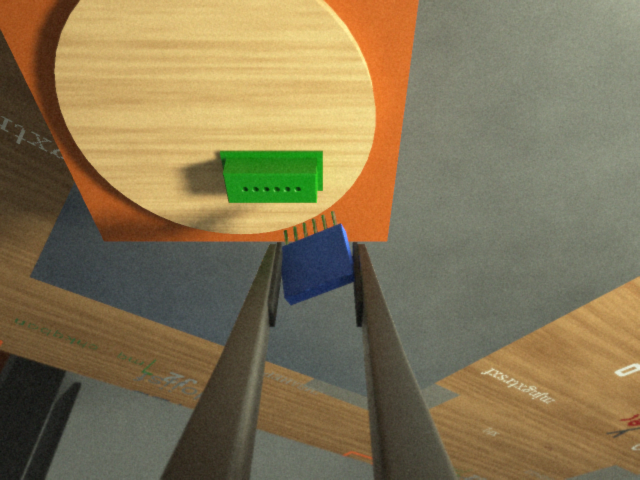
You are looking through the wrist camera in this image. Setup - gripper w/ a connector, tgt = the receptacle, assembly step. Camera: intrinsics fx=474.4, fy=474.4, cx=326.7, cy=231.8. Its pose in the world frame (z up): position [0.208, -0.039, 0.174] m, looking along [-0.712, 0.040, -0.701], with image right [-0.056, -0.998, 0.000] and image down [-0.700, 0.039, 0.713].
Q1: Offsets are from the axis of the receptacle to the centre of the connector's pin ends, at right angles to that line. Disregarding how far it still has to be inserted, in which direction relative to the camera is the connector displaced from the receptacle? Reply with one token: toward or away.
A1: away
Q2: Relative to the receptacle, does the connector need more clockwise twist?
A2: Yes.
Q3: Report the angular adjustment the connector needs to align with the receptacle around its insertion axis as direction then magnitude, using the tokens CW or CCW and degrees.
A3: CW 22
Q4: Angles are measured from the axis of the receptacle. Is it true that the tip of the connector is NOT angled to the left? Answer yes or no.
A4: no
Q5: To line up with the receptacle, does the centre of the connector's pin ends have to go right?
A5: No
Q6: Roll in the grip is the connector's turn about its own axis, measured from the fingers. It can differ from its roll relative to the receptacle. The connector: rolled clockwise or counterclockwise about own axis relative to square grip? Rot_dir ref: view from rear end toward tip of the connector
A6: Counterclockwise
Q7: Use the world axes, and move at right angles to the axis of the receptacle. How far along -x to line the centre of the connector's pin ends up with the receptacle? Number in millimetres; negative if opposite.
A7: -9.9
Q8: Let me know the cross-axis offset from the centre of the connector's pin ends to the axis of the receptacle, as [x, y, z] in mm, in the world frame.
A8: [9.9, 11.8, 0.0]
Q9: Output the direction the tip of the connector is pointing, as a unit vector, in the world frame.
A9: [0.02, 0.15, -0.99]
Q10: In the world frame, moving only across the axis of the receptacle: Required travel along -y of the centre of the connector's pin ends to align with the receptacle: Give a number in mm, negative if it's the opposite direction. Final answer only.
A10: -11.8
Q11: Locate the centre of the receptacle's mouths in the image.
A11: [271, 189]
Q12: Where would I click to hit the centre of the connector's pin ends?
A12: [308, 221]
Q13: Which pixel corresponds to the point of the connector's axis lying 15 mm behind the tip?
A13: [314, 255]
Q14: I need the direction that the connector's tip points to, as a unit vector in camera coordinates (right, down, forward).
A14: [-0.15, -0.71, 0.68]
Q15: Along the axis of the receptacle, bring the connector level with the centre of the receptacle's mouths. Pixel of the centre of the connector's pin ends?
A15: [309, 209]
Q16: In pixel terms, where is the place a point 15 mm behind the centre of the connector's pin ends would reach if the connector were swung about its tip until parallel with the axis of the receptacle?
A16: [307, 255]
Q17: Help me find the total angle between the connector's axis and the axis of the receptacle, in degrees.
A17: 9
